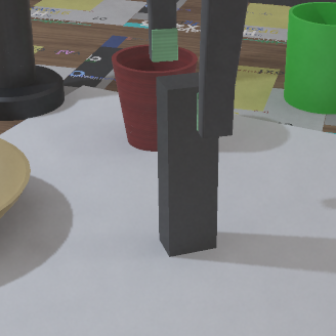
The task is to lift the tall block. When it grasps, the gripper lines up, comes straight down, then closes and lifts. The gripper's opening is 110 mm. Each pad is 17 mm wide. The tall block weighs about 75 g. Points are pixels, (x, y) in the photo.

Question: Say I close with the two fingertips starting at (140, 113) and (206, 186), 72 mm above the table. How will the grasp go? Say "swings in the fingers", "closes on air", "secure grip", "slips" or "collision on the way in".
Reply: secure grip
